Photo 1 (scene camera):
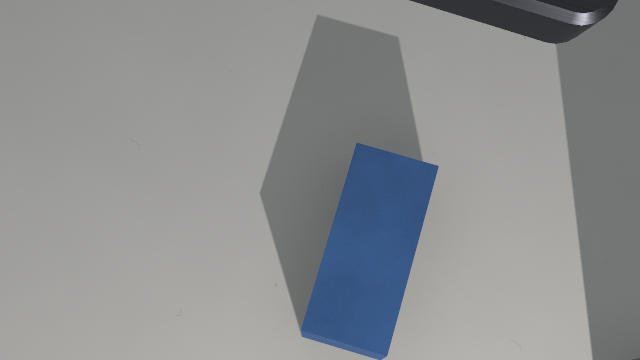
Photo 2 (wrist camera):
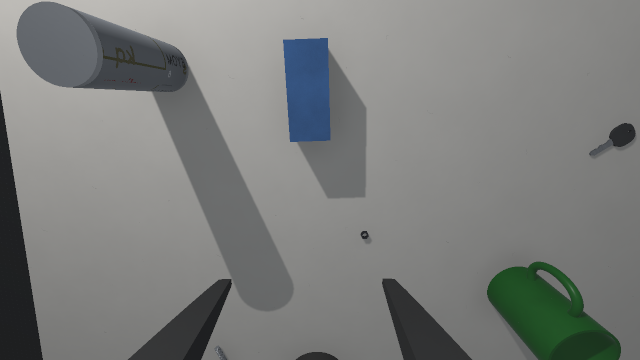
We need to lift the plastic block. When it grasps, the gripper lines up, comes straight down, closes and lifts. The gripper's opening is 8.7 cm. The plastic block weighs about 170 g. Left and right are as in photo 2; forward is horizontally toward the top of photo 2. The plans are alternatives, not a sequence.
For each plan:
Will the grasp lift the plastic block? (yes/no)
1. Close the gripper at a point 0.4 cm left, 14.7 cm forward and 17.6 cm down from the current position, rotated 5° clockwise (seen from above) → yes
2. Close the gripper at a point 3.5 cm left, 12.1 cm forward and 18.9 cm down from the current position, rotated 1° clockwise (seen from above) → no
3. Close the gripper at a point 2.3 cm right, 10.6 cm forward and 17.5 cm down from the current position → no
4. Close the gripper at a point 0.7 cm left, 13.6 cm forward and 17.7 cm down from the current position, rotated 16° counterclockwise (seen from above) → yes
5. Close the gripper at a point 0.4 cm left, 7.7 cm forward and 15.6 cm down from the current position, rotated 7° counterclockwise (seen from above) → no
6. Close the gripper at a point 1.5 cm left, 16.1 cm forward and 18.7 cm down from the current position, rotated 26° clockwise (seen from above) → no
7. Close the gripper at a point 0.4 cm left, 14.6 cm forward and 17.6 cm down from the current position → yes
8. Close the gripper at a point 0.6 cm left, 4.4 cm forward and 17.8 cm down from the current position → no
